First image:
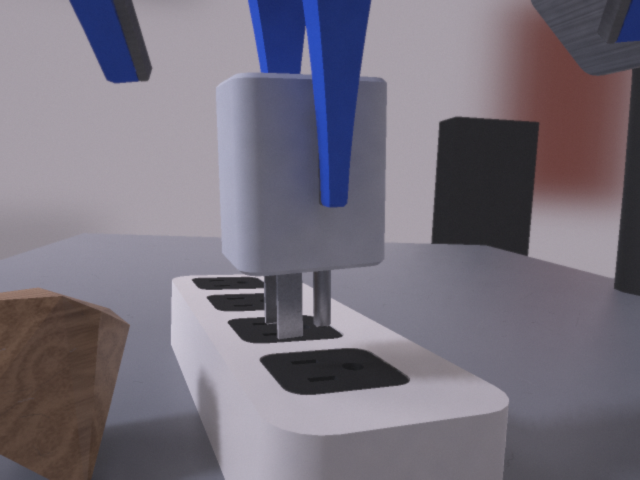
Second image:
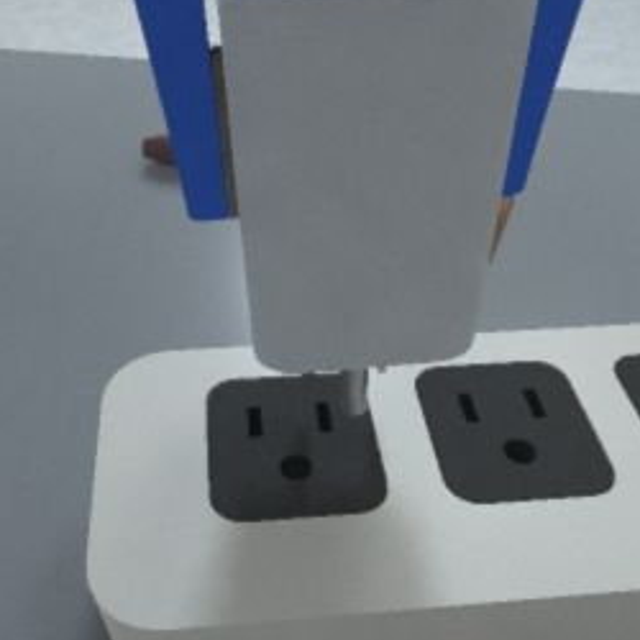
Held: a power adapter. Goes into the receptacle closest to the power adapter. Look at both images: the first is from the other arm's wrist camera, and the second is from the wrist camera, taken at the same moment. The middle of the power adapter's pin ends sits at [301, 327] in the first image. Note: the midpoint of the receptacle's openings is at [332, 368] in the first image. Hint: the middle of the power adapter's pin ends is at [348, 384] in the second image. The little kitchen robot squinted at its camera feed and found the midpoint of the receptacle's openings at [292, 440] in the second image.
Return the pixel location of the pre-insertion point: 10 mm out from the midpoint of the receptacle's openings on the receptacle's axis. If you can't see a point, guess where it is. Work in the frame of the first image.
[333, 330]

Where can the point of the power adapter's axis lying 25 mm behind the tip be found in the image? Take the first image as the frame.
[300, 235]

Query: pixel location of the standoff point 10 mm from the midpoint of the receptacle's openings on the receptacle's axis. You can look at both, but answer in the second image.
[293, 402]

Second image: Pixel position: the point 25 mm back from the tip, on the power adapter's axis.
[351, 259]

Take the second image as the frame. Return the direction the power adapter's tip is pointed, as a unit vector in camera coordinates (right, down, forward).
[0.05, 0.69, 0.72]

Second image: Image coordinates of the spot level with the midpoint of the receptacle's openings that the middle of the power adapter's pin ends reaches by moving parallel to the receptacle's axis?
[344, 416]

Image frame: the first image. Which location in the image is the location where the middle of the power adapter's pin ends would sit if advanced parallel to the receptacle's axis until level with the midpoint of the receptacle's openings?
[300, 357]

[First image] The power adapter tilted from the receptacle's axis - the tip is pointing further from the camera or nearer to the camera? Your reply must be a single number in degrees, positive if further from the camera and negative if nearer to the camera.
5

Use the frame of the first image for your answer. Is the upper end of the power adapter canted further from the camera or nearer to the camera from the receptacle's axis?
Nearer

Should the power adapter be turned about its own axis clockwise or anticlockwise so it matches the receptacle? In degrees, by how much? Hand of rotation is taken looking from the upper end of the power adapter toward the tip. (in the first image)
2° anticlockwise

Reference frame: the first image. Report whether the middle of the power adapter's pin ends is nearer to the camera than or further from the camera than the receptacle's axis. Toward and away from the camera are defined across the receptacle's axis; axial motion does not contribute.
Further

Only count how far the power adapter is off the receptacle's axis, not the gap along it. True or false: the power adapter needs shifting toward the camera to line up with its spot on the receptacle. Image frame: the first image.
True

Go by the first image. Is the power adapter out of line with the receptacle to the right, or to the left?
left

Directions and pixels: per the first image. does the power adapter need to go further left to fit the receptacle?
no

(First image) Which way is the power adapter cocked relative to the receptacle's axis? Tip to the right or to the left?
Right

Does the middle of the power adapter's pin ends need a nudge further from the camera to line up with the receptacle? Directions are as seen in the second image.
No

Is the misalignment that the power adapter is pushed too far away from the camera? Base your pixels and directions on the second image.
Yes
